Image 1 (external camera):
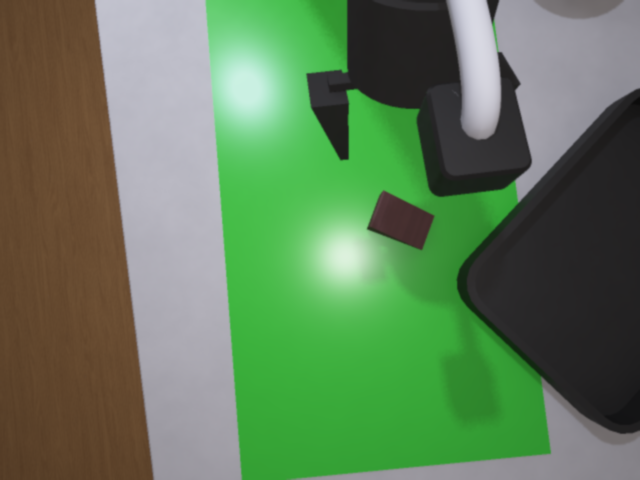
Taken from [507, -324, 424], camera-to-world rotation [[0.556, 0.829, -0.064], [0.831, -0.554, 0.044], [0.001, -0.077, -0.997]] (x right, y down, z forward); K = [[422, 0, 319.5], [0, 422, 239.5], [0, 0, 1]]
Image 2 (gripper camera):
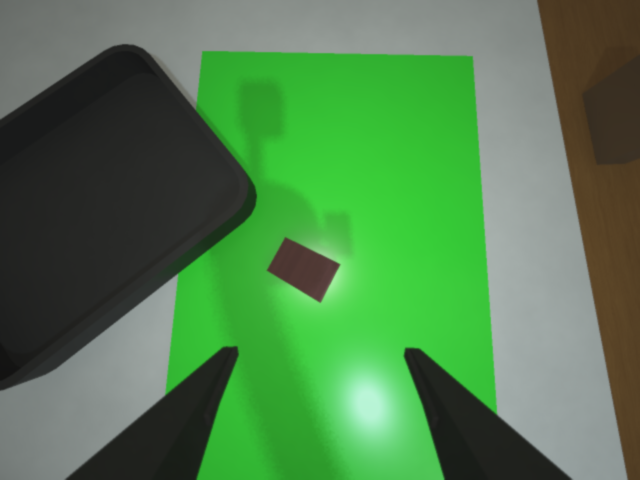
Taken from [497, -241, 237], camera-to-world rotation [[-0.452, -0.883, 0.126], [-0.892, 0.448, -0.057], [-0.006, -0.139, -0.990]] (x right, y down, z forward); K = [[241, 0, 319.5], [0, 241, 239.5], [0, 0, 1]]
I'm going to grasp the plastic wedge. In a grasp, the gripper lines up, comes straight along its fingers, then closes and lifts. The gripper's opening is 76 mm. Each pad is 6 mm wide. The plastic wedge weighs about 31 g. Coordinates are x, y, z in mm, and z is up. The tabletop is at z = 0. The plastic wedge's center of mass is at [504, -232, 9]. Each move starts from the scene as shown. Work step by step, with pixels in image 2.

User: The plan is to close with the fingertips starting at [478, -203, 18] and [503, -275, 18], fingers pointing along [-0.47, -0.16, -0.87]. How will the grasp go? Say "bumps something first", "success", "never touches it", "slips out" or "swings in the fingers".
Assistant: Open fingertips: [292, 312] and [351, 250]
Their height above the table: 18 mm
Way in: clear.
The fingers overlap it by 9 mm from their tips.
Width at the pads: 39 mm
Once gripped, the pads press on it about 5° from head-on.
Weight: about 31 g
Center of mass: [309, 271]
The pads can hold that.
Answer: success

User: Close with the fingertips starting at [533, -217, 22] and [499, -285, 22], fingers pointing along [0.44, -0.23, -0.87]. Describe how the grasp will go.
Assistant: Open fingertips: [279, 249] and [364, 249]
Their height above the table: 22 mm
Way in: clear.
Between the pads: nothing. They close 2 mm to the side of it.
Answer: The fingers miss it, and close on air.

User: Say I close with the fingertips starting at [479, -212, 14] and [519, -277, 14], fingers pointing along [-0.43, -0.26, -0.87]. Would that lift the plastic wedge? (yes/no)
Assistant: Open fingertips: [302, 306] and [345, 235]
Their height above the table: 14 mm
Way in: clear.
The fingers overlap it by 10 mm from their tips.
Width at the pads: 38 mm
Once gripped, the pads press on it about 5° from head-on.
Weight: about 31 g
Center of mass: [309, 271]
The pads can hold that.
Answer: yes

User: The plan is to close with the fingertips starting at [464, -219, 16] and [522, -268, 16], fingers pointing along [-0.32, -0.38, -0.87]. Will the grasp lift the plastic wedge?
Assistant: Open fingertips: [316, 319] and [335, 236]
Their height above the table: 16 mm
Way in: clear.
The fingers overlap it by 11 mm from their tips.
Width at the pads: 39 mm
Once gripped, the pads press on it about 5° from head-on.
Weight: about 31 g
Center of mass: [309, 271]
The pads can hold that.
Answer: Yes
